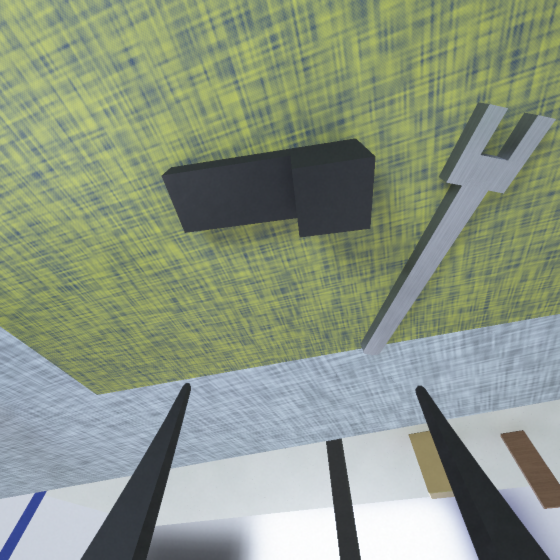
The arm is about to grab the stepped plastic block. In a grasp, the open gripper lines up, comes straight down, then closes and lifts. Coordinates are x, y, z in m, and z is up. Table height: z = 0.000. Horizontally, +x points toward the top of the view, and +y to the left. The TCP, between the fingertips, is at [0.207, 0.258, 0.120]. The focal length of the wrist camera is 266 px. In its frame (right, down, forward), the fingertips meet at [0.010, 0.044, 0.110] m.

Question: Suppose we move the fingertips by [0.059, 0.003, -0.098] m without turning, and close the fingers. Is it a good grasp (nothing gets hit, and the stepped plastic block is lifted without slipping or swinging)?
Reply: Yes.
